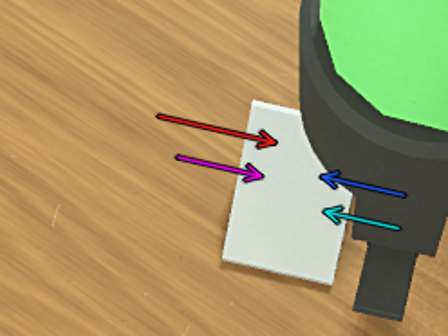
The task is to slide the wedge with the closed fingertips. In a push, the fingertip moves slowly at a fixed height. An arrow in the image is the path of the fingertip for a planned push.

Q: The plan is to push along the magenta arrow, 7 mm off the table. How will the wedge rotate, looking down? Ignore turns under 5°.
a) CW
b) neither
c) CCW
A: b
